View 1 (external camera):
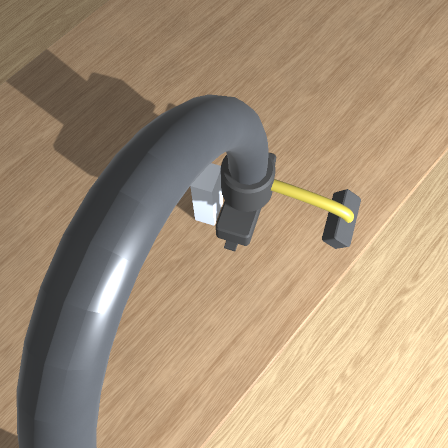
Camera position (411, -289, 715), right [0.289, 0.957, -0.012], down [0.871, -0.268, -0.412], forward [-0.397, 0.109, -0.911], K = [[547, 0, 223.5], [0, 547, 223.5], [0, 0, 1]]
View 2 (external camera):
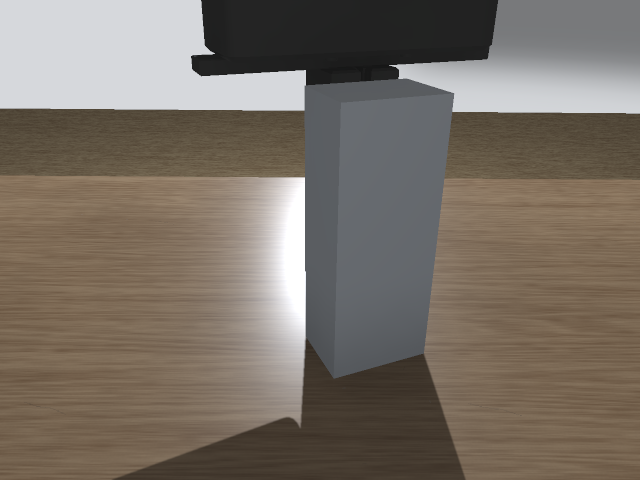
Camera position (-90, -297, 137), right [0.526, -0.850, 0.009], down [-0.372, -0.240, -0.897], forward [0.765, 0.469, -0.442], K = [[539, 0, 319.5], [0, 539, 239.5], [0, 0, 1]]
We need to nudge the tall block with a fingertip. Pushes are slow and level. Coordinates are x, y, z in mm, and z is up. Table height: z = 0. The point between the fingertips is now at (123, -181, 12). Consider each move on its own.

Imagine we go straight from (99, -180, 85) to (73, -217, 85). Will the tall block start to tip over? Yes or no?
Yes

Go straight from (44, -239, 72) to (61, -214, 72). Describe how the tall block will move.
It starts to tip over.
